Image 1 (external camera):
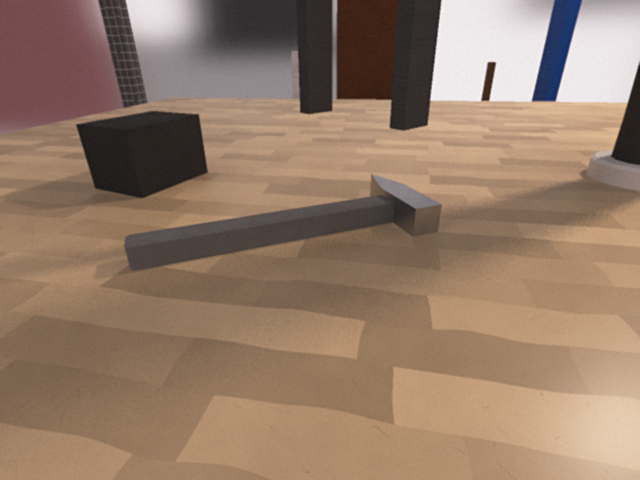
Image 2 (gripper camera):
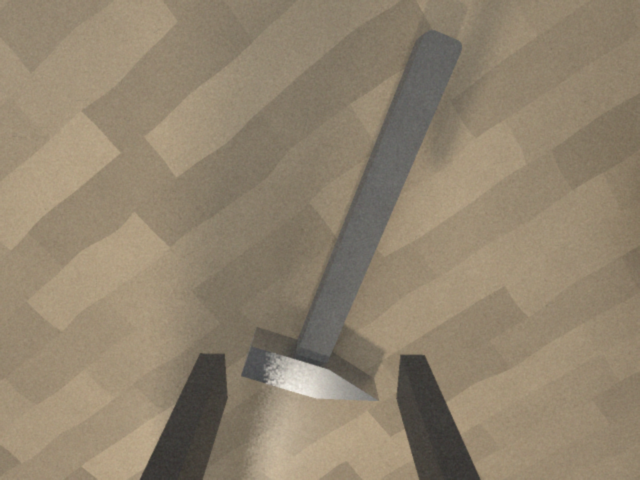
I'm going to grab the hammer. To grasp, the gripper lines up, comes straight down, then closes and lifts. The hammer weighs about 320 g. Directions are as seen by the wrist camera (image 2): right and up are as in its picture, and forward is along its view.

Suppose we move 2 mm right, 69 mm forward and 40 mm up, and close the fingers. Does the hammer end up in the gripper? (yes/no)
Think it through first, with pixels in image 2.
Open fingertips: (256, 270) and (378, 272)
Their height above the table: 6 mm
Way in: clear.
The fingers overlap it by 11 mm from their tips.
Width at the pads: 23 mm
Once gripped, the pads press on it head-on.
Weight: about 320 g
Center of mass: (309, 349), 56 mm horizontally from the middle of where it's gripped
The pads can hold that.
Answer: yes

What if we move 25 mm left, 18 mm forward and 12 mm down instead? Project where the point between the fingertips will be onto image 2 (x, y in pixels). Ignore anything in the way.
(262, 388)

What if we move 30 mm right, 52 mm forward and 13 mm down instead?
(366, 367)

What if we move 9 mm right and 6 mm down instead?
(333, 388)

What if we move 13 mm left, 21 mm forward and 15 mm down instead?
(286, 391)

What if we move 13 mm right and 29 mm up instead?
(341, 308)

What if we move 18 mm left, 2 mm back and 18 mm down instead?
(271, 419)

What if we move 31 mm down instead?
(312, 446)
